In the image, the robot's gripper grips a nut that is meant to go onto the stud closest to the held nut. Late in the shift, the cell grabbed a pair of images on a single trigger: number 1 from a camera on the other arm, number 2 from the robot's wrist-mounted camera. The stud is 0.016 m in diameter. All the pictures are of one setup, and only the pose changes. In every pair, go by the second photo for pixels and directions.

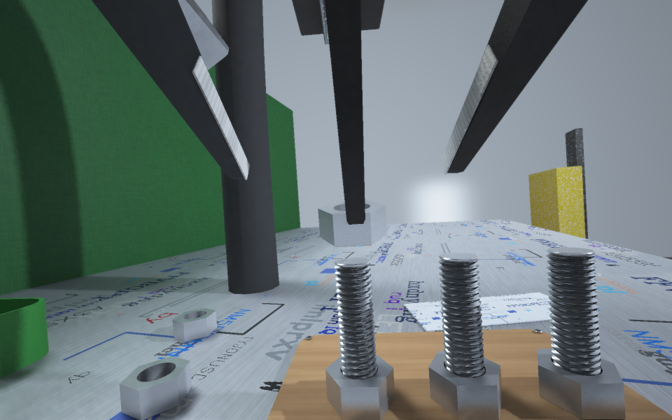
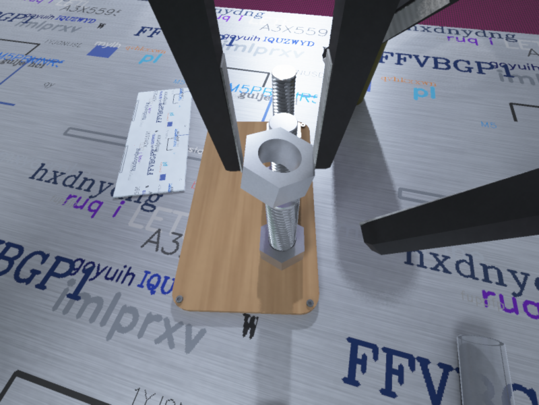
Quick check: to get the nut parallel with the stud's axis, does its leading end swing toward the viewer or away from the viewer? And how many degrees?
away, 0.4 deg

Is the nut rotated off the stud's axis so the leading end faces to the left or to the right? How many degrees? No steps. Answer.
left, 11.6 deg

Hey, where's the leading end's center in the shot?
(273, 177)

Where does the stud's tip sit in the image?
(282, 193)

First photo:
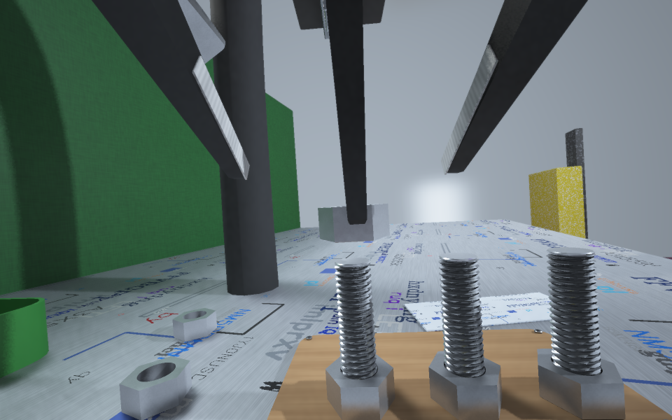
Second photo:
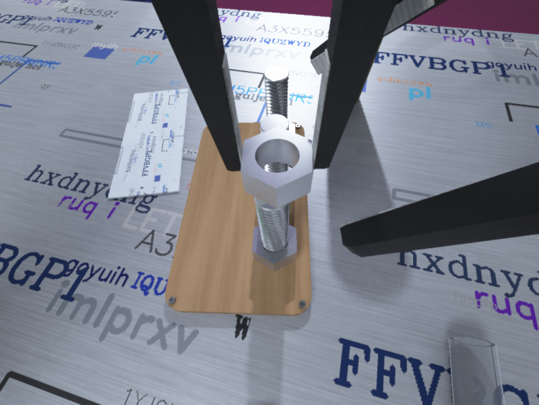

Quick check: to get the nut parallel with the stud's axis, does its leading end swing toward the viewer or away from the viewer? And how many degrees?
0.0 deg

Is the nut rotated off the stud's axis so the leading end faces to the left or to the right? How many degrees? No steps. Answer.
left, 0.2 deg

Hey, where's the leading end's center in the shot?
(277, 177)

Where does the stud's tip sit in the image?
(271, 194)
